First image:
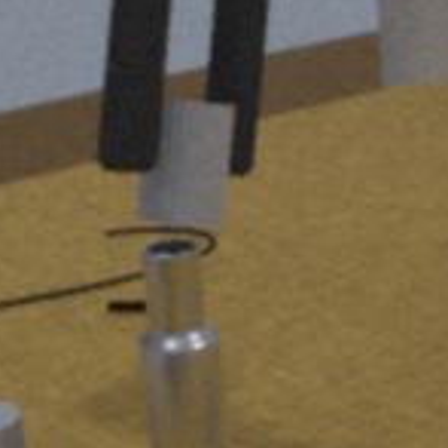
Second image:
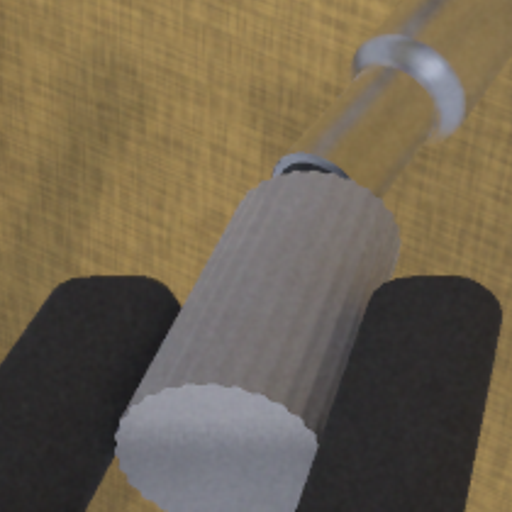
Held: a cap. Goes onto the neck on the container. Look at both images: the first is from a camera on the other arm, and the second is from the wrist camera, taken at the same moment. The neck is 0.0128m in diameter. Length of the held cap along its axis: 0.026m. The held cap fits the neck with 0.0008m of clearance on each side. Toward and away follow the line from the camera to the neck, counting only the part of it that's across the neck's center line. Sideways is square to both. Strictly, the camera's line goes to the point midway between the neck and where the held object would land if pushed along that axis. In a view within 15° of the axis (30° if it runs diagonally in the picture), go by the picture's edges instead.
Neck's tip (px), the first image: (170, 247)
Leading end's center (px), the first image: (179, 221)
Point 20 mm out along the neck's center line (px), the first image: (161, 157)
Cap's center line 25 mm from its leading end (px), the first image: (190, 105)
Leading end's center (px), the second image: (317, 236)
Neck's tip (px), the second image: (316, 198)
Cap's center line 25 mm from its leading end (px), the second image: (224, 450)
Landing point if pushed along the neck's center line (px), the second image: (342, 205)
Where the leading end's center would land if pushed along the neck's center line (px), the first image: (181, 242)

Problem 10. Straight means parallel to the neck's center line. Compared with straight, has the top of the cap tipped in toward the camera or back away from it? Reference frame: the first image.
It has tipped 11 degrees back away from the camera.

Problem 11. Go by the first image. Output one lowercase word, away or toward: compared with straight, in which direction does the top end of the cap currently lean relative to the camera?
away

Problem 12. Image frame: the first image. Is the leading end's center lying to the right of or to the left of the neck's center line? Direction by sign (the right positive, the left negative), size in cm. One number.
0.25

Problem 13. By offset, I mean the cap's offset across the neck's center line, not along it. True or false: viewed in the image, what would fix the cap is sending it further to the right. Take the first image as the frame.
False

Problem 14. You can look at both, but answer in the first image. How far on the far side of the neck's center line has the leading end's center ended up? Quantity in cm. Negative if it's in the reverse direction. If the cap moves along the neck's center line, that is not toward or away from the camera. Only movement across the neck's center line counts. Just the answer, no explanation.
0.24

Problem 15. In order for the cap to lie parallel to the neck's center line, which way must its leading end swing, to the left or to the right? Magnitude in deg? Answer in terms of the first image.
Right, 11°
